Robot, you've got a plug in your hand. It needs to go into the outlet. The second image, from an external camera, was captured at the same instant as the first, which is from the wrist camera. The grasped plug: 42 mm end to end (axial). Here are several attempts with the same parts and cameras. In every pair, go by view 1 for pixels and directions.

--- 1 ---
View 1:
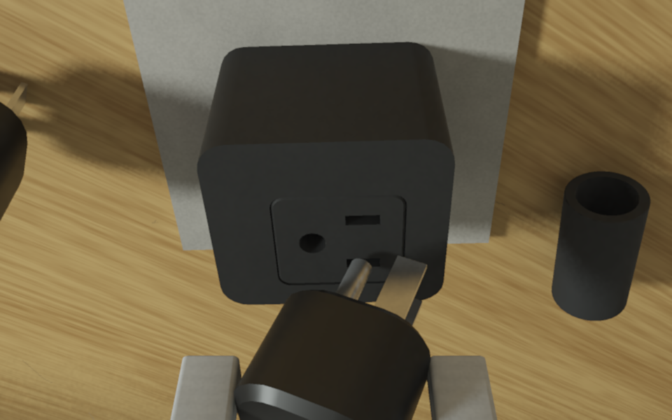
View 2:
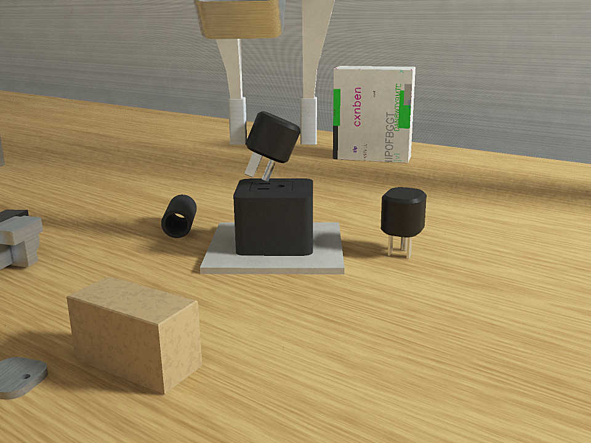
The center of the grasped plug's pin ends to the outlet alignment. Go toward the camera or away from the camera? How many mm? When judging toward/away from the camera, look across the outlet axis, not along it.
toward, 4.7 mm

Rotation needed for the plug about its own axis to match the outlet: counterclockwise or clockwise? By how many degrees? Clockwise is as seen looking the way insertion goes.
counterclockwise, 2°
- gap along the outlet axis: 5.0 mm

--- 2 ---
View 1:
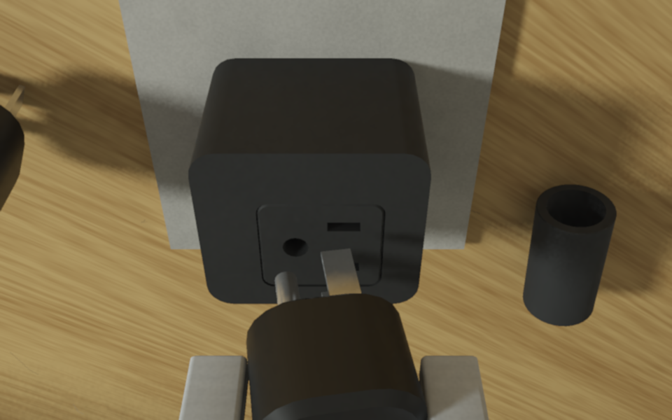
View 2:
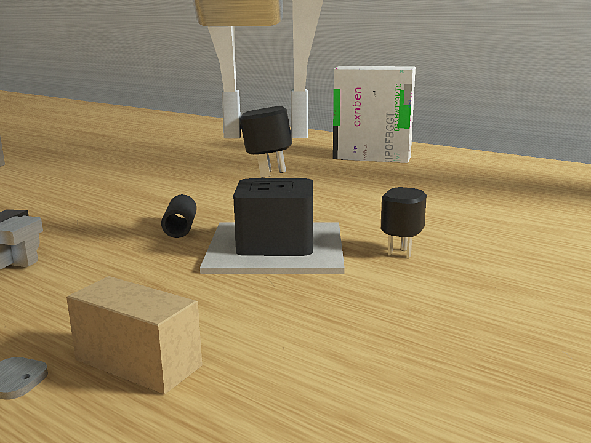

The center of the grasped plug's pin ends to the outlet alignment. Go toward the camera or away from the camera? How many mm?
away, 0.2 mm

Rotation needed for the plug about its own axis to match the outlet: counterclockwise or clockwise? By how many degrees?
0°
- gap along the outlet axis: 8.9 mm

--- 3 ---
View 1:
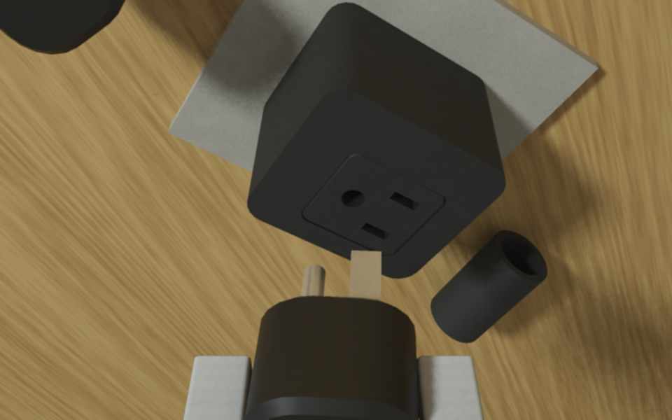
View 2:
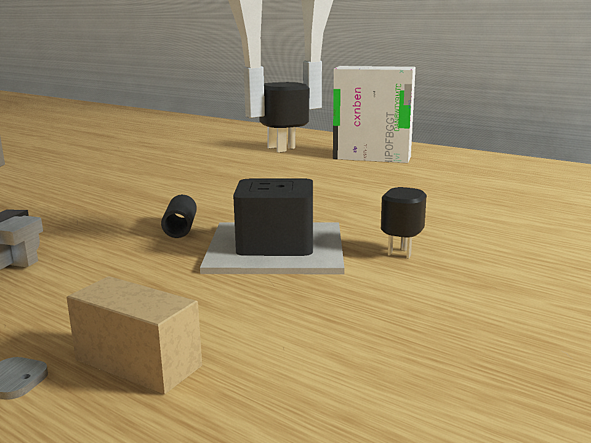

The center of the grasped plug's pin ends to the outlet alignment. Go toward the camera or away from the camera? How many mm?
away, 4.7 mm

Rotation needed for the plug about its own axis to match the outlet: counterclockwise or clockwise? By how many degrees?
clockwise, 32°
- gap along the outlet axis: 25.1 mm

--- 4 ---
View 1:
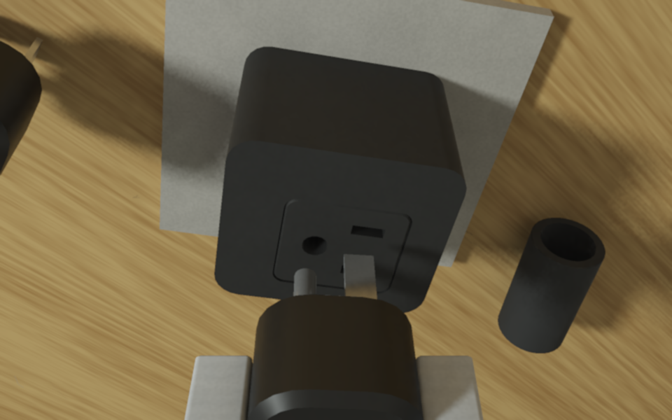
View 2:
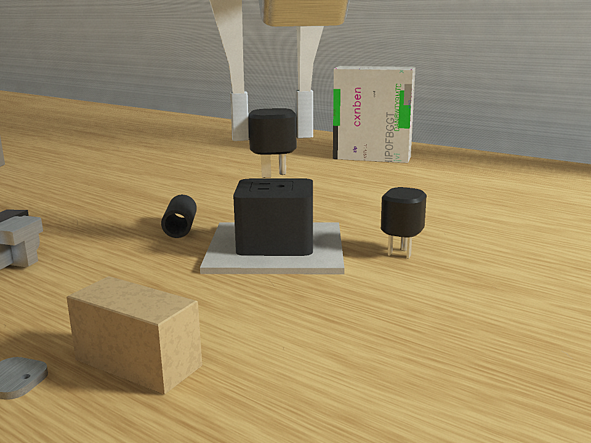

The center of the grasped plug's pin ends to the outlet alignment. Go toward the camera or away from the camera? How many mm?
toward, 0.7 mm

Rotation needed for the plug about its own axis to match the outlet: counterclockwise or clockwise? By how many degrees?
clockwise, 5°
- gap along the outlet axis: 7.9 mm
